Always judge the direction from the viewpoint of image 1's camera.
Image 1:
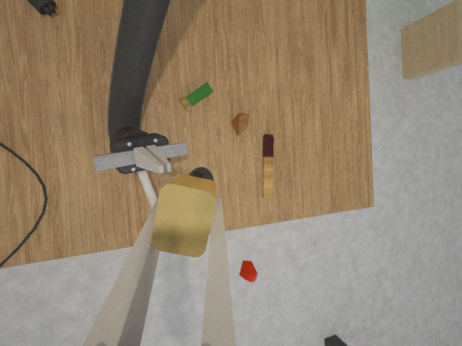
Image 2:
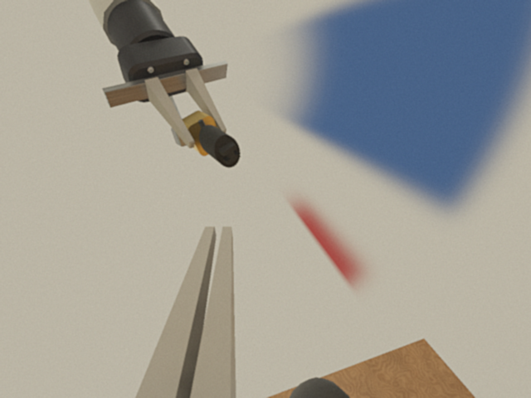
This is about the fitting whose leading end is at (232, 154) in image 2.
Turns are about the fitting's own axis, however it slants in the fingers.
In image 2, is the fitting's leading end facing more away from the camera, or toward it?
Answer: Toward
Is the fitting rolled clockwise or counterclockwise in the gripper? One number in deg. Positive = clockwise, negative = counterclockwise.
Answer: +12
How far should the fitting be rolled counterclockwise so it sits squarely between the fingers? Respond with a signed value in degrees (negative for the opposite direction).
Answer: +12
